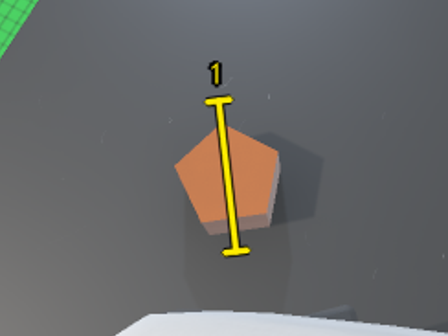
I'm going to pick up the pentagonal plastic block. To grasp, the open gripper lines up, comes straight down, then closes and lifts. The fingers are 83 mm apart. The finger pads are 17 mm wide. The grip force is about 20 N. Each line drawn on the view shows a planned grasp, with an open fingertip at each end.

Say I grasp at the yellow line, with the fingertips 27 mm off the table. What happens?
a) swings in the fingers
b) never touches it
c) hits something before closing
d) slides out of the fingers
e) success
e
